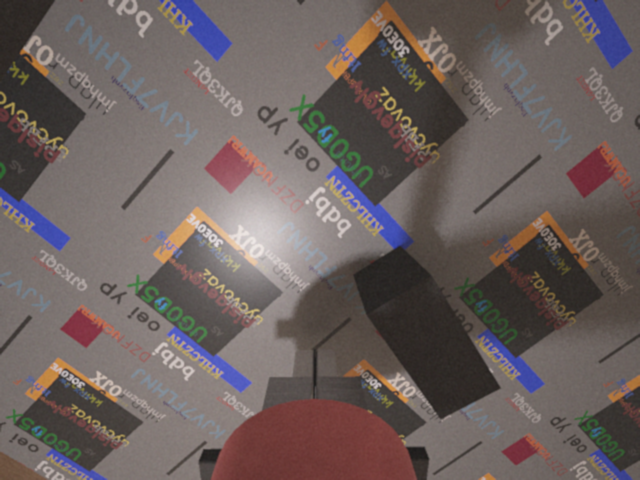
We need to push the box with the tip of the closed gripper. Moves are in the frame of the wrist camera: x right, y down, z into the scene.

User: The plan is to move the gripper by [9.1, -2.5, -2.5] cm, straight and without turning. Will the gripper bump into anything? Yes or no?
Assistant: Yes

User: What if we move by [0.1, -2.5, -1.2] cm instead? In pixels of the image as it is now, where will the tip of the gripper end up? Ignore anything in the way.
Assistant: [317, 327]

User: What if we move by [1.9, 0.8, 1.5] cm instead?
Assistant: [343, 362]
